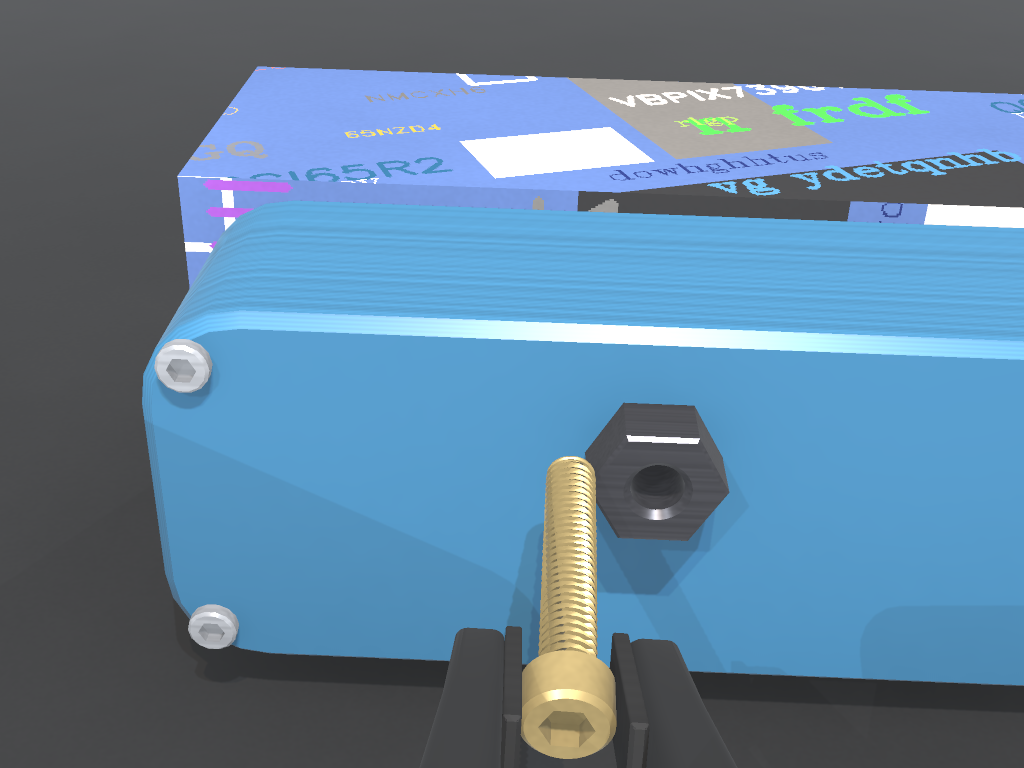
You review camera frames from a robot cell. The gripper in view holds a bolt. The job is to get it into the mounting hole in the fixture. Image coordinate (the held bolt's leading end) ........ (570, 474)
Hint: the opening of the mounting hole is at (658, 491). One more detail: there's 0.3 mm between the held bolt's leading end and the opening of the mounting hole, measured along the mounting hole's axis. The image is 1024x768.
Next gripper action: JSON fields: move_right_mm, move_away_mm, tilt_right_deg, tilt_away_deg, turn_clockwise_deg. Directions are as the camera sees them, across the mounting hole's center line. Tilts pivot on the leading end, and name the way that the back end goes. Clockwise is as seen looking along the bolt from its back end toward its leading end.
{"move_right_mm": 8.5, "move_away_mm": 2.9, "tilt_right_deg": 1, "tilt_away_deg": -3, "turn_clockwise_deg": 0}
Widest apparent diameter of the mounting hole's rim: 55 px
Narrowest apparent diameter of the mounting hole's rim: 44 px
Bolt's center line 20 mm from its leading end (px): (568, 613)
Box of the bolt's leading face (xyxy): [546, 454, 595, 493]
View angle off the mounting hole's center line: 34.8 degrees
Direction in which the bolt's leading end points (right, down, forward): [0.05, -0.54, 0.84]
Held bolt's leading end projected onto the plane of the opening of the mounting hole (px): (570, 472)
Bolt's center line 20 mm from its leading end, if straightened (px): (572, 604)
